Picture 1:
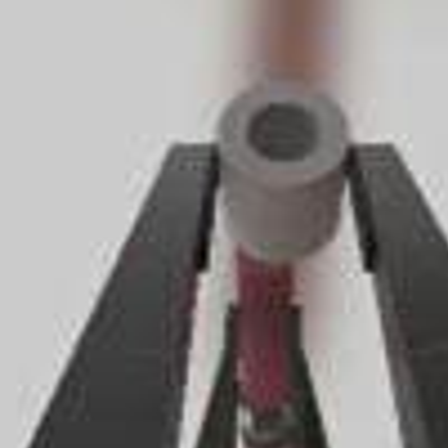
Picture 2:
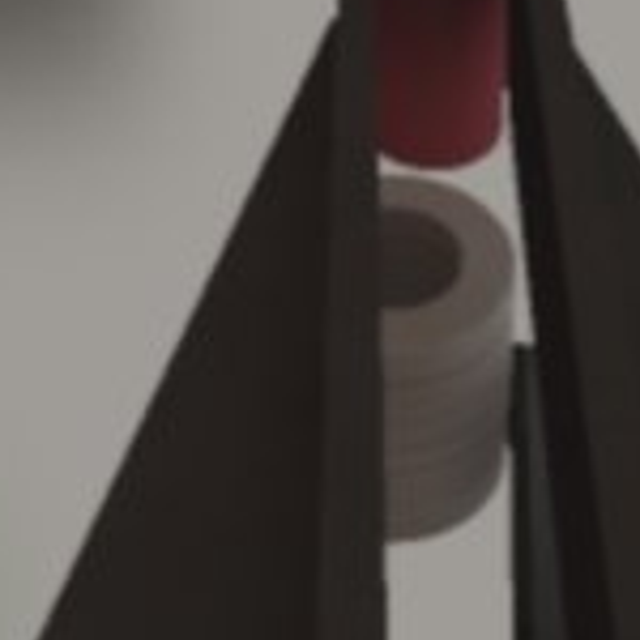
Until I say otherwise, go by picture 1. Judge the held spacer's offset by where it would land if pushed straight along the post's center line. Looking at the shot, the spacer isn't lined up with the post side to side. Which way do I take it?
Left
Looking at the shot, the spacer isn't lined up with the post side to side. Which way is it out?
Right
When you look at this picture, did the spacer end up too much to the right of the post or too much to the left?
right
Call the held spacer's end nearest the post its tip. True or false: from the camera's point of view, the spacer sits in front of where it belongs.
True
